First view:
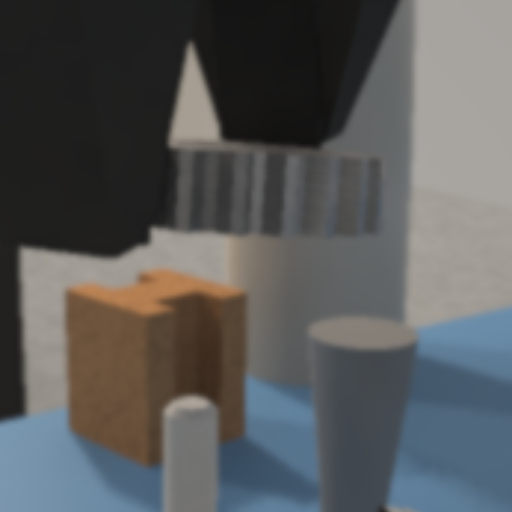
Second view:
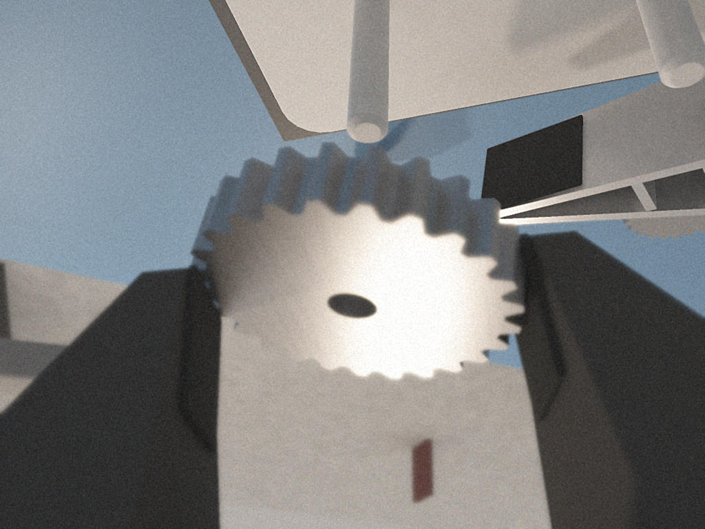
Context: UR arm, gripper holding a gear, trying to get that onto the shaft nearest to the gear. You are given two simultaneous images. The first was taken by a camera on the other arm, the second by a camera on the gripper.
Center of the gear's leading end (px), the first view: [197, 215]
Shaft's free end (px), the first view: [191, 402]
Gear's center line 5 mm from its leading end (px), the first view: [200, 169]
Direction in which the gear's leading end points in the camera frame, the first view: [-0.05, 0.97, 0.25]
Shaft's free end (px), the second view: [367, 133]
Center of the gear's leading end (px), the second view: [362, 253]
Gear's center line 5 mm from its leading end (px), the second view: [356, 286]
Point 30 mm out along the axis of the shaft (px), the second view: [360, 311]
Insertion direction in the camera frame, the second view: [0.04, -0.83, 0.55]
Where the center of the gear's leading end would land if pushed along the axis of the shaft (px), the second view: [366, 129]
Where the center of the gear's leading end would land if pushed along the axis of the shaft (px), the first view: [196, 404]
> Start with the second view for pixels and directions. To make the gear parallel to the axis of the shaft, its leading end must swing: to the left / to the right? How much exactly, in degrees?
7° left
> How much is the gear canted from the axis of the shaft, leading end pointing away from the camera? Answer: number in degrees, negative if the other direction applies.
-1
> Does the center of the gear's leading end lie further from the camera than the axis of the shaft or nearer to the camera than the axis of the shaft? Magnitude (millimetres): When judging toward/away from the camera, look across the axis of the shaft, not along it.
0.7 mm nearer
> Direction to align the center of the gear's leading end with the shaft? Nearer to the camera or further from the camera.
Further
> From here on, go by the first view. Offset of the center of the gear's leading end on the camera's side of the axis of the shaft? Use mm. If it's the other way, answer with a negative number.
0.3
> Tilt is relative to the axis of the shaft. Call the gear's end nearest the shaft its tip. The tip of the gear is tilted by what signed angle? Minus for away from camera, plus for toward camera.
+6°
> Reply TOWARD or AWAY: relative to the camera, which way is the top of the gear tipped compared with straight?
AWAY
